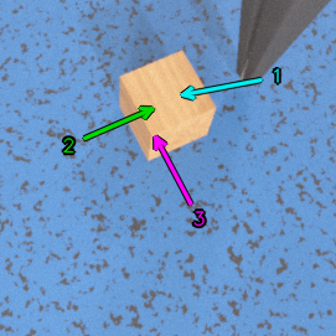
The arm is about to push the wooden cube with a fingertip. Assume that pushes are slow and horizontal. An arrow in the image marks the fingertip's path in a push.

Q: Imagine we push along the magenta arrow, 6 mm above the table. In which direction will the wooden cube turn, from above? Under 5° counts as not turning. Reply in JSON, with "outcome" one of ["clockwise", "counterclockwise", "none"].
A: {"outcome": "clockwise"}
